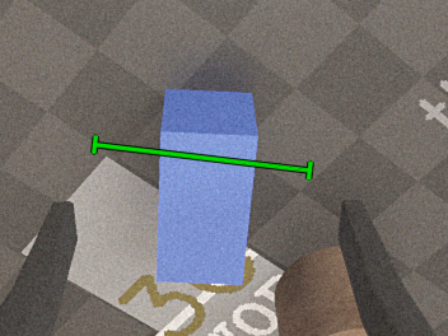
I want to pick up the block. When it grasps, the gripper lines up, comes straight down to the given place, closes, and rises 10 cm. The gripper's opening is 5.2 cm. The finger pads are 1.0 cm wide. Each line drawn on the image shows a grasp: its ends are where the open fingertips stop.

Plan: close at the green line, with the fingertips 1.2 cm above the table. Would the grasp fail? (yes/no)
no
